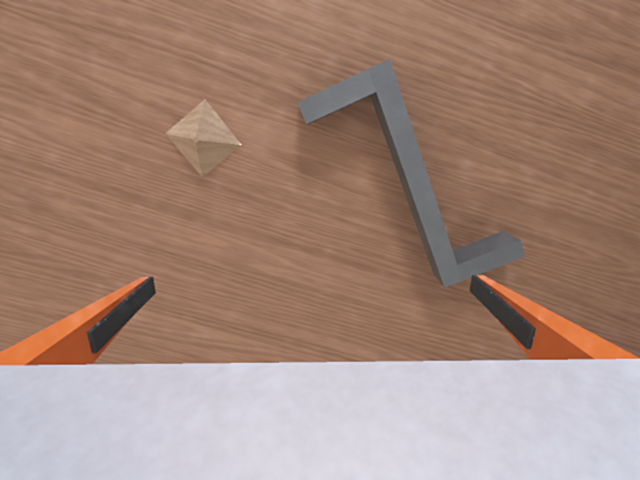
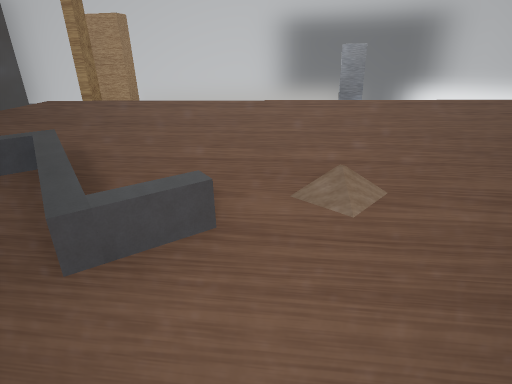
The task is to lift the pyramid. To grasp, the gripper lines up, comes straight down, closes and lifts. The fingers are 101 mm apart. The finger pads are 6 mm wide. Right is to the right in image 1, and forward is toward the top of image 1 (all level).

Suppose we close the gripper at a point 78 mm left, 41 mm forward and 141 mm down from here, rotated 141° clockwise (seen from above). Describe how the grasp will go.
It slips out of the fingers as they lift.
